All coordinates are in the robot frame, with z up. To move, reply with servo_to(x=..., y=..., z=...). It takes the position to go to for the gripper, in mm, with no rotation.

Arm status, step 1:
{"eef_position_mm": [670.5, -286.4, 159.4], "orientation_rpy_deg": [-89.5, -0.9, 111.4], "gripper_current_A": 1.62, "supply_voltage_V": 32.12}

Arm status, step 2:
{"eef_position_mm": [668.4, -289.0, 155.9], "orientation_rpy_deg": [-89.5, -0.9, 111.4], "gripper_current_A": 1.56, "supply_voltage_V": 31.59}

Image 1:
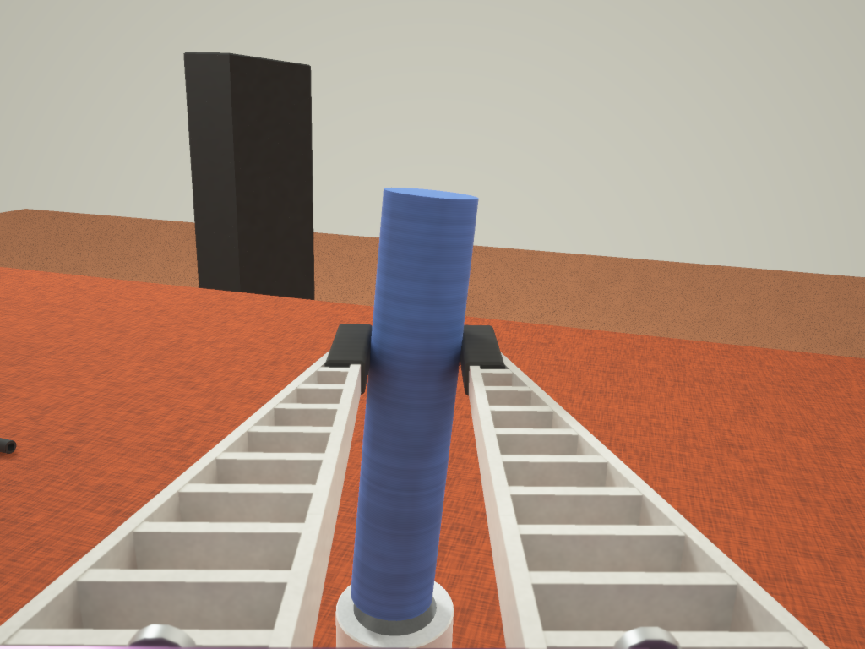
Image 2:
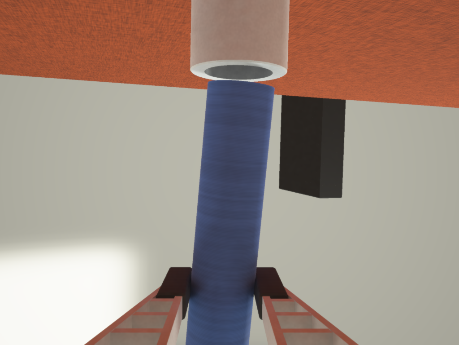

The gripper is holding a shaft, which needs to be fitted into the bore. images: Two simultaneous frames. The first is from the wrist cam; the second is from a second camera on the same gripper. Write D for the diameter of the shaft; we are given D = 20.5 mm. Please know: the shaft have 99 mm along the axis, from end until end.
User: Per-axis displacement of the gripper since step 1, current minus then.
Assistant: [-2.1, -2.6, -3.5]
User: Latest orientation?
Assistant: [-89.5, -0.9, 111.4]
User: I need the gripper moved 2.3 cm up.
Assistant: servo_to(x=668.4, y=-289.0, z=178.9)
